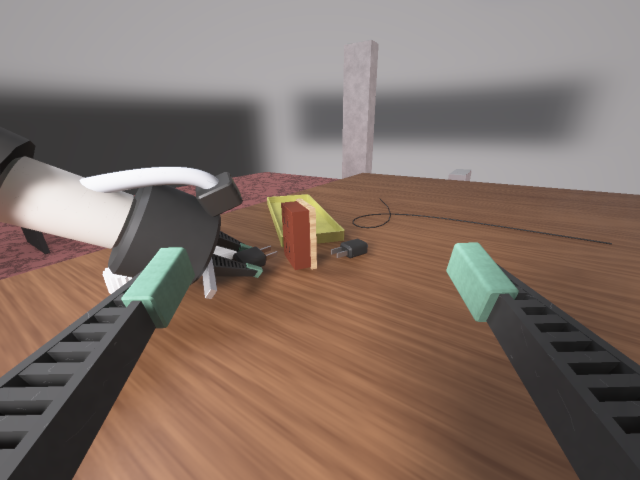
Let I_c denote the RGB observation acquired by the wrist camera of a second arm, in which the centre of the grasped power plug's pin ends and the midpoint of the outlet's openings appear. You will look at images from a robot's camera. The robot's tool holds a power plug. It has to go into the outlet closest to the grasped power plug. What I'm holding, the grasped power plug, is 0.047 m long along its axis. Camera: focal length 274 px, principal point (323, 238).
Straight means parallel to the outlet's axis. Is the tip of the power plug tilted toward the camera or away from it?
away
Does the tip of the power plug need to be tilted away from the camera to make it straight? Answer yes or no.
no
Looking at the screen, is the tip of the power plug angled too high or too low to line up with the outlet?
Too high
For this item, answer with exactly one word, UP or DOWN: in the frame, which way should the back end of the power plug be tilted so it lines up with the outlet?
UP
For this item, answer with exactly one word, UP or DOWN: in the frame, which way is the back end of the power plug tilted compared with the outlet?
DOWN
